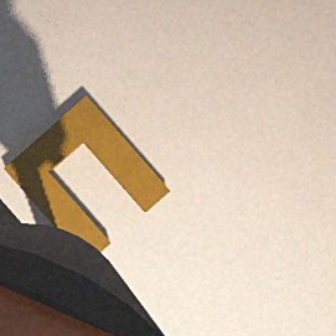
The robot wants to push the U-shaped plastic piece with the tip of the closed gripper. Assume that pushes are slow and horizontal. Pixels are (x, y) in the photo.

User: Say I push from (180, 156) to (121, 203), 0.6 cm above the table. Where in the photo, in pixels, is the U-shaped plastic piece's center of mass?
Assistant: (81, 174)

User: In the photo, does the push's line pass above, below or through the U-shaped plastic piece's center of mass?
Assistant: Below it

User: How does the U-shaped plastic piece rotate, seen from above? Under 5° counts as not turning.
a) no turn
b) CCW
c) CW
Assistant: c
